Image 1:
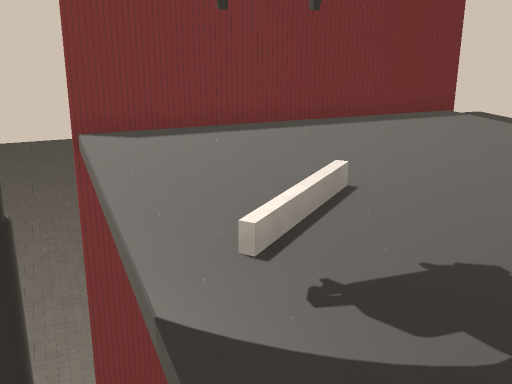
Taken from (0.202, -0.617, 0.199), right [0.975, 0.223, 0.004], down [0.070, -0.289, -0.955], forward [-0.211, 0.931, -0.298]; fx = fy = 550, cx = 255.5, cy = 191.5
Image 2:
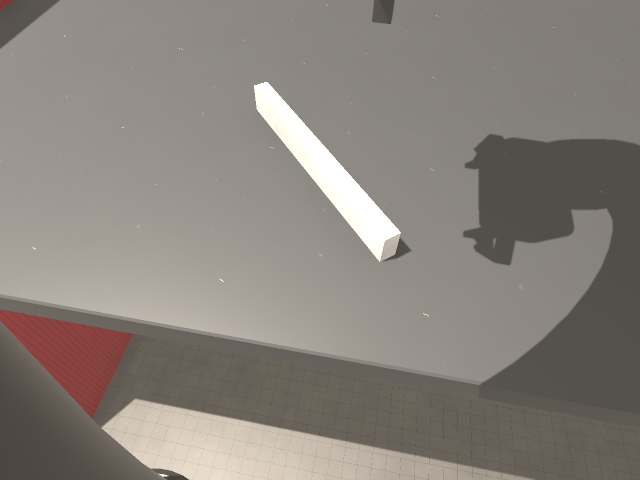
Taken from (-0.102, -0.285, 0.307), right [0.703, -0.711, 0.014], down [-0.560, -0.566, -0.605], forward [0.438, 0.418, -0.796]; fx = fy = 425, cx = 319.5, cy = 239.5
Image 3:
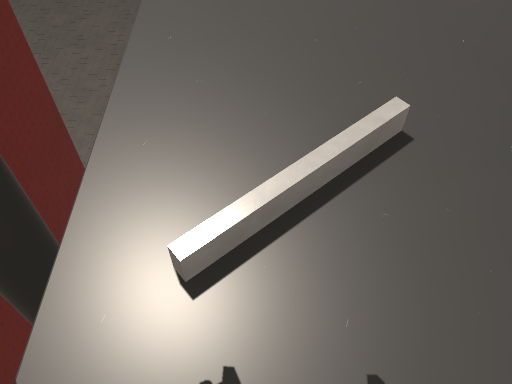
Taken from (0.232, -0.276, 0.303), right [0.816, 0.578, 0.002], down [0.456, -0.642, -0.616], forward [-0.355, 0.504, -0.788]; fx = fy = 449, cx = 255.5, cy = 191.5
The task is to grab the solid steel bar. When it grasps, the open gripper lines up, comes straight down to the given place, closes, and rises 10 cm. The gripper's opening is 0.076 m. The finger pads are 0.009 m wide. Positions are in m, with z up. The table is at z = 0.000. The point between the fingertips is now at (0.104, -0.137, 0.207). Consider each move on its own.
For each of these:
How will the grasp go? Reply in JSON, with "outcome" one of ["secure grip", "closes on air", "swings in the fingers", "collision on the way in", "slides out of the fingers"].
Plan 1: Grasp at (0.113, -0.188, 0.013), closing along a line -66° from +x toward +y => {"outcome": "collision on the way in"}
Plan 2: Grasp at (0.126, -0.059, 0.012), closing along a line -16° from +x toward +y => {"outcome": "secure grip"}
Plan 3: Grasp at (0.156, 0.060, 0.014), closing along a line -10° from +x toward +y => {"outcome": "swings in the fingers"}
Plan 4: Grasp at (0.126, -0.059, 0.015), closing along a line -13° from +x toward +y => {"outcome": "secure grip"}
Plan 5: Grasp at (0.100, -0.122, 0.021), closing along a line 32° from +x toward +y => {"outcome": "swings in the fingers"}
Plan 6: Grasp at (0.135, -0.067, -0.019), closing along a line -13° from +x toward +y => {"outcome": "collision on the way in"}
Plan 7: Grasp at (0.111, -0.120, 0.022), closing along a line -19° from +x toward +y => {"outcome": "swings in the fingers"}
